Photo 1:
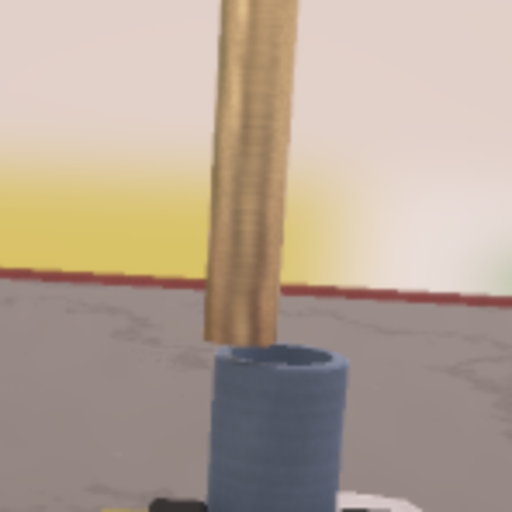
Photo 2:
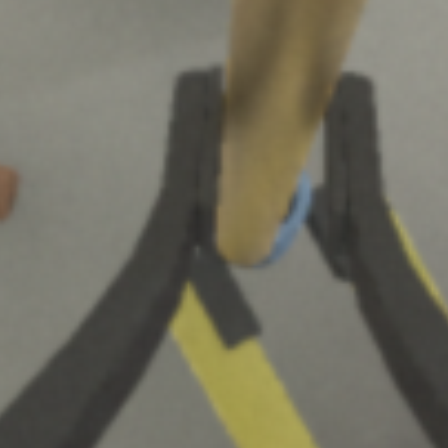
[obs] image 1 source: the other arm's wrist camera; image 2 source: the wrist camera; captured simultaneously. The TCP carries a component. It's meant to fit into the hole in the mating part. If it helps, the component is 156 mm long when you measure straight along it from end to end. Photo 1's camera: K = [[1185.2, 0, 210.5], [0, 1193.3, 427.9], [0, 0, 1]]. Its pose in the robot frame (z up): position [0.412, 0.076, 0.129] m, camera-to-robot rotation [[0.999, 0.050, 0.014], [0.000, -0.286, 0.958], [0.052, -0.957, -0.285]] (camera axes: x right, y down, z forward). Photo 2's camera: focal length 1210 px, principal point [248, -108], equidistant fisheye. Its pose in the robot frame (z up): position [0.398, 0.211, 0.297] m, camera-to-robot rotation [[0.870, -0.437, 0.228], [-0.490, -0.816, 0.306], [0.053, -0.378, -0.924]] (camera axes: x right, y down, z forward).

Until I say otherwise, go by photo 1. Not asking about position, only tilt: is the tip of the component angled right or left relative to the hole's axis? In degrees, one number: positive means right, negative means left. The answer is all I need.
0
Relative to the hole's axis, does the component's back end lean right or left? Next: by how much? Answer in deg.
0 degrees
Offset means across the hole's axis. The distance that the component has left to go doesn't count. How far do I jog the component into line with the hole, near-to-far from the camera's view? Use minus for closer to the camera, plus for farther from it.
+6.4 mm
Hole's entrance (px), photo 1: [281, 354]
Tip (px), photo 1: [239, 340]
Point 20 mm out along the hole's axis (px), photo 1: [292, 201]
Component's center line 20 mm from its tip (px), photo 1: [249, 180]
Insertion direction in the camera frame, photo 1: [-0.05, 0.97, 0.25]
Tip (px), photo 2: [244, 238]
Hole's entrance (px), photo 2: [257, 191]
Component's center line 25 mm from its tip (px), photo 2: [250, 213]
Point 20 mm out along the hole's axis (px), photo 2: [263, 168]
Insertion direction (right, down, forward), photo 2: [-0.03, 0.41, 0.91]
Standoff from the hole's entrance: 2.7 mm
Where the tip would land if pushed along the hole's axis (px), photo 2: [244, 240]
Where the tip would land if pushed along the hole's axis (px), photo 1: [238, 360]
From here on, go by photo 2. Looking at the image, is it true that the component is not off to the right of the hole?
Yes
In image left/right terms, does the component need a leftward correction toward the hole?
No
